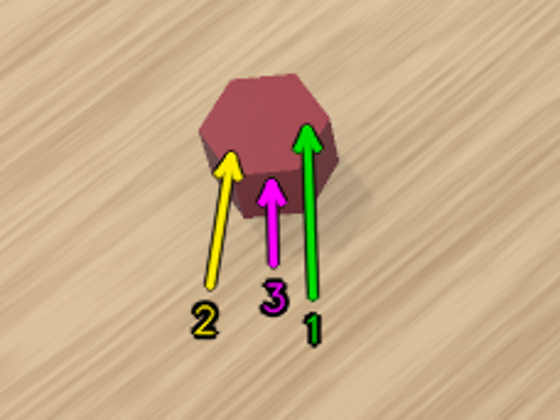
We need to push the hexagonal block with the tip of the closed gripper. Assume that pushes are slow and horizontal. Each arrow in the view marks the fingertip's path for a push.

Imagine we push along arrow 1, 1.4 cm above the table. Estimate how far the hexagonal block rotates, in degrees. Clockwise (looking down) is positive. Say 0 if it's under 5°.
-28

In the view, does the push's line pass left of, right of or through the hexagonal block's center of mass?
Right of it

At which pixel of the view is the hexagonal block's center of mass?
(269, 146)

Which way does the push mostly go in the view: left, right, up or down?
up

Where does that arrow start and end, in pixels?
From (313, 296) to (307, 129)
